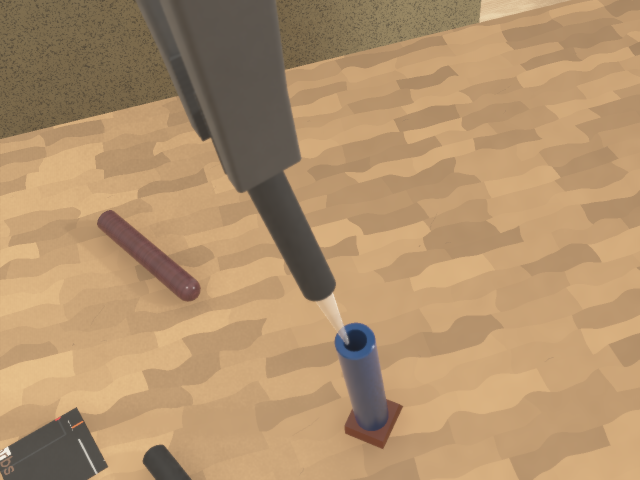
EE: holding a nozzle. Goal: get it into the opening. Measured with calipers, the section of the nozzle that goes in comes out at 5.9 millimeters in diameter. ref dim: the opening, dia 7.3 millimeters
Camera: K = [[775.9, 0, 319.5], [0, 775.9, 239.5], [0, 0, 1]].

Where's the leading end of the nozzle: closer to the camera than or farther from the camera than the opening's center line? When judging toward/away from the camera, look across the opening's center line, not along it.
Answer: Closer
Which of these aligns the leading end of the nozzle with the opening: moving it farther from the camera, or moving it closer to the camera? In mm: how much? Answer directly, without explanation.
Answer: Farther, 0.9 mm
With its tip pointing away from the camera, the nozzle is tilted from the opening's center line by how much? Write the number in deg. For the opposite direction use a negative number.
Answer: -9
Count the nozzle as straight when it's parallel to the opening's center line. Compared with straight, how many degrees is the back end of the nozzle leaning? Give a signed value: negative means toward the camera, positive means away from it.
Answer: +9°
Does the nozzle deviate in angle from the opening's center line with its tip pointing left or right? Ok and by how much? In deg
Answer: Right, 8°
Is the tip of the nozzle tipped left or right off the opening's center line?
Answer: Right
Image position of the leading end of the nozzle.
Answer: x=347, y=342
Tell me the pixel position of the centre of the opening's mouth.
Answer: x=354, y=340
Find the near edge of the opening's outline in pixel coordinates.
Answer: x=357, y=351
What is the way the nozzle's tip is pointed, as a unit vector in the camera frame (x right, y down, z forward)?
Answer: [0.29, 0.63, 0.72]
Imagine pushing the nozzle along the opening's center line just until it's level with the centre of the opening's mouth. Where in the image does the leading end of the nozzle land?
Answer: x=347, y=345
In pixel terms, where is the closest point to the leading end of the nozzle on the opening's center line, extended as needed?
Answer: x=354, y=338
